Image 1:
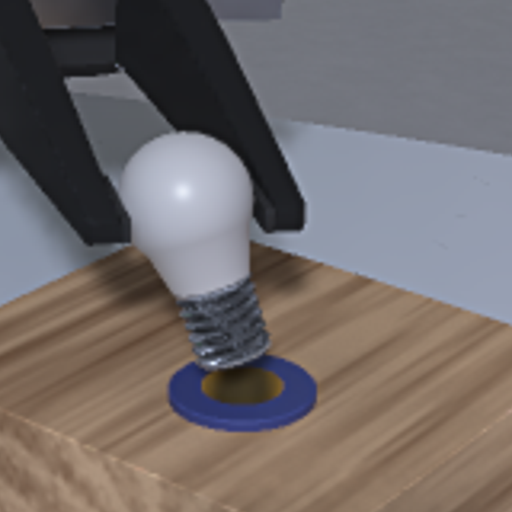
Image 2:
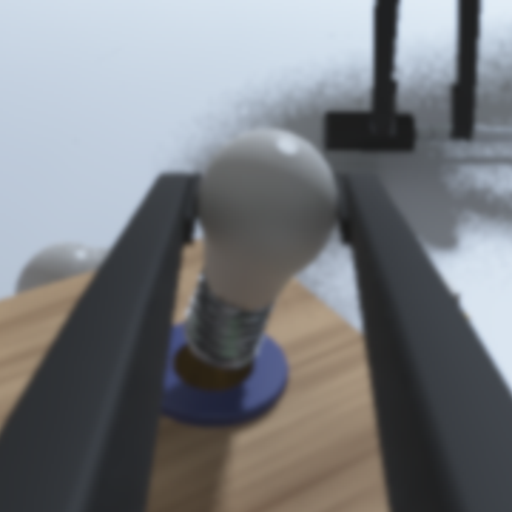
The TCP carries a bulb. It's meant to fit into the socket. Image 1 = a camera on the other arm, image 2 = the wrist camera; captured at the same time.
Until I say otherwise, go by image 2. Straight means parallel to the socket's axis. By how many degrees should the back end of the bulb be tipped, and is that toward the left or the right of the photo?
13°, toward the left.
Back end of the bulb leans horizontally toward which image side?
Right
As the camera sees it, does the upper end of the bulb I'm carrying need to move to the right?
No
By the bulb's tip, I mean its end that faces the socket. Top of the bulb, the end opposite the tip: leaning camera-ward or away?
Camera-ward
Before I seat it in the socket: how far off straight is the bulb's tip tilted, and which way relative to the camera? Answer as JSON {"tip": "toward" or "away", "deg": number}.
{"tip": "away", "deg": 13}
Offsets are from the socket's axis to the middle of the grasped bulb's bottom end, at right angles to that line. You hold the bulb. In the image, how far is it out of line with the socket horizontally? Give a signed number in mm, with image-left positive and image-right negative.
-1 mm
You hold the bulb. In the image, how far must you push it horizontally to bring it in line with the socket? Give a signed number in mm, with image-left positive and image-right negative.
+1 mm
